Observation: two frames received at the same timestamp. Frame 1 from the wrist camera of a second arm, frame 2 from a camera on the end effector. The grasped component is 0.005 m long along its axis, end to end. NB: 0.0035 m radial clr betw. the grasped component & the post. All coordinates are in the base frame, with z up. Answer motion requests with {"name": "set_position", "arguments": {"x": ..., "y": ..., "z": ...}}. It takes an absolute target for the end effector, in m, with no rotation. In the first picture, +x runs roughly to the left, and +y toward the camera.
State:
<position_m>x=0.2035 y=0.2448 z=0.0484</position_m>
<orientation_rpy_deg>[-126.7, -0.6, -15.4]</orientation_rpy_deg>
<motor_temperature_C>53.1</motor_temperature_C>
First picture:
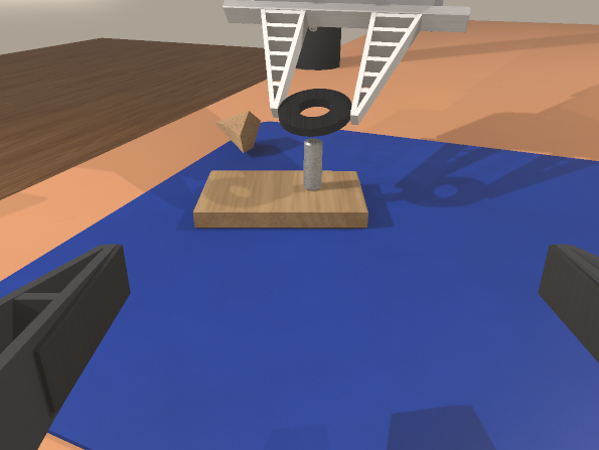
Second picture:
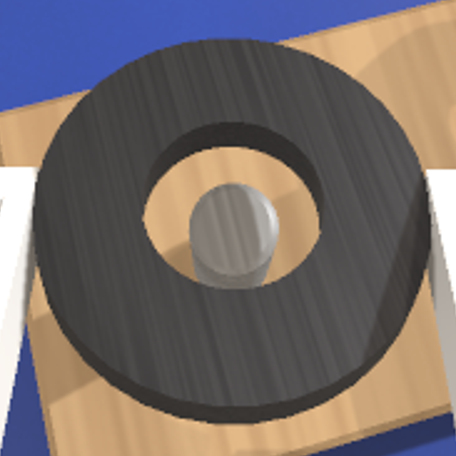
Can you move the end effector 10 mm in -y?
{"name": "set_position", "arguments": {"x": 0.2035, "y": 0.2348, "z": 0.0484}}
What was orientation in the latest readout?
[-126.7, -0.6, -15.4]
